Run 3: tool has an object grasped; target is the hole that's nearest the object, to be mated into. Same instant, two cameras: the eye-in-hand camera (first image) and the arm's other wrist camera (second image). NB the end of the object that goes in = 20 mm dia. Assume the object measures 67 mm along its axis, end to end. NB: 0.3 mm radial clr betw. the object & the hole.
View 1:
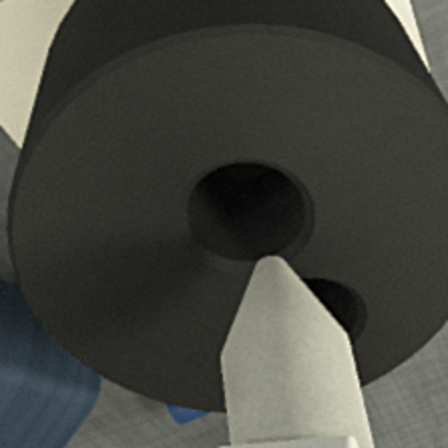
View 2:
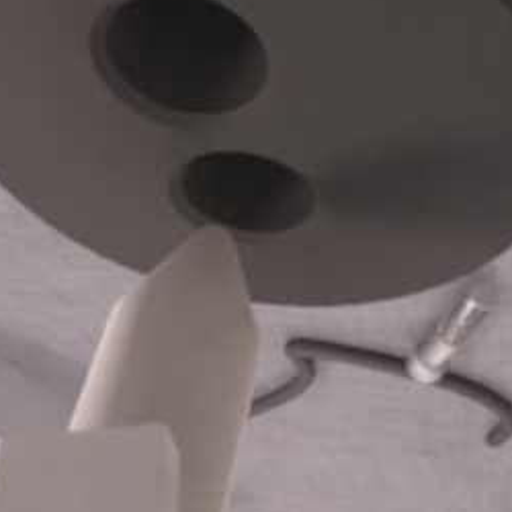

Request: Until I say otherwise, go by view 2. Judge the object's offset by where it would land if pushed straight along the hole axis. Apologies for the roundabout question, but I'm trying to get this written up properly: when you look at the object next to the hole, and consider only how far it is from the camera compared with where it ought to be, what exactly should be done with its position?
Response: Move it farther from the camera
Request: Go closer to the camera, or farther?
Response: Farther.
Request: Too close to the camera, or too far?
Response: Too close.
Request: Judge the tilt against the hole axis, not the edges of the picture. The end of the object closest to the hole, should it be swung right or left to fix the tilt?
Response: It should be swung left.
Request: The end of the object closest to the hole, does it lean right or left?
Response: It leans right.
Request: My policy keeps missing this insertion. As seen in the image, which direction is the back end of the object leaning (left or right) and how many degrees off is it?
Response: Left, 2 degrees
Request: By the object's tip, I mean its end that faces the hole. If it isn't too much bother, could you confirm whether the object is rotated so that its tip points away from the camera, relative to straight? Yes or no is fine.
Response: Yes
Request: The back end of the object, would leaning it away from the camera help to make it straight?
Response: Yes
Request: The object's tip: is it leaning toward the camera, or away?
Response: away
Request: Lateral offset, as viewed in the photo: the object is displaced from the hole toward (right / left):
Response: Left
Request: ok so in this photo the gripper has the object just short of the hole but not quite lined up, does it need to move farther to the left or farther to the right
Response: farther to the right
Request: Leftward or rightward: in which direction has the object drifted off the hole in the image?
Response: Leftward
